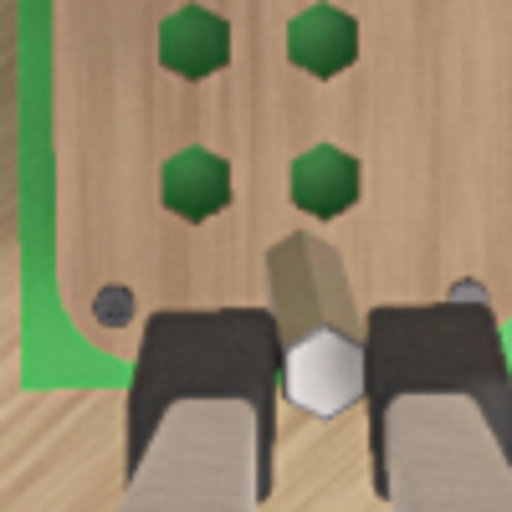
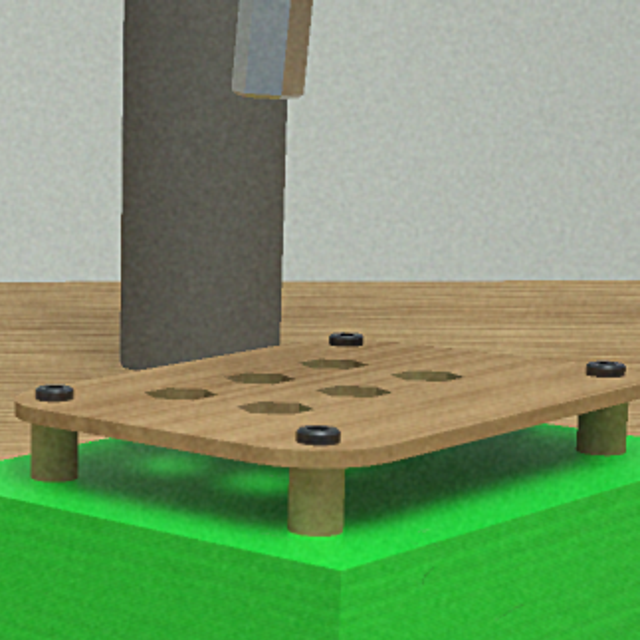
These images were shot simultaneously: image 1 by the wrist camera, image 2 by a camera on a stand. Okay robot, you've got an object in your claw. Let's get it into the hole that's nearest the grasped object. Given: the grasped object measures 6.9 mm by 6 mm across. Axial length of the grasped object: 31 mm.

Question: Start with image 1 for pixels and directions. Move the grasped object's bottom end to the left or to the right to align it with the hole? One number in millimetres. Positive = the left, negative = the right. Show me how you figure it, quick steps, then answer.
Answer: Tip at x=301, y=269, hole at x=325, y=182
Gap along the axis ≈ 30.6 mm
Pushed straight in, it lands at x=312, y=193
Its miss has a component of 12.7 px to the left
Scale that way ≈ 10.68 px/mm
Offset = 12.7 / 10.68 = 1.2 mm
So: -1.2
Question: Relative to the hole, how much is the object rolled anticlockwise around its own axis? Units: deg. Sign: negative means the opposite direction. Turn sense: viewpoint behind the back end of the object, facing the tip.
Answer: 0
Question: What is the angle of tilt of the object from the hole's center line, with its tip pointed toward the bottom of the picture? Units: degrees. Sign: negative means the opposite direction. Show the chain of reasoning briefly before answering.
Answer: Tip at x=301, y=269
30 mm back along its center line: x=324, y=370
If it were straight, that would be at x=286, y=370
The difference has a component of 0.8 px toward the bottom of the picture
At about 14.46 px/mm, that's 0.8 / 14.46 = 0.1 mm
Its back end leans asin(0.1 / 30) = 0° that way
So: 0
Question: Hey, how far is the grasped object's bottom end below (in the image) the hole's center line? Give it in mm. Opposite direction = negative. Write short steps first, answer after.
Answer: Tip at x=301, y=269, hole at x=325, y=182
Gap along the axis ≈ 30.6 mm
Pushed straight in, it lands at x=312, y=193
Its miss has a component of 10.9 px toward the bottom of the picture
Scale that way ≈ 10.75 px/mm
Offset = 10.9 / 10.75 = 1.0 mm
So: 1.0
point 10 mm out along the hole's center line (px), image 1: x=322, y=204
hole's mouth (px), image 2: x=275, y=408
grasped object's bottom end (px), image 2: x=266, y=96
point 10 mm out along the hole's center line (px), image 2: x=277, y=308
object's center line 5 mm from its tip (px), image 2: x=271, y=43
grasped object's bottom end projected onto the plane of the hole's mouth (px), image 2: x=259, y=407
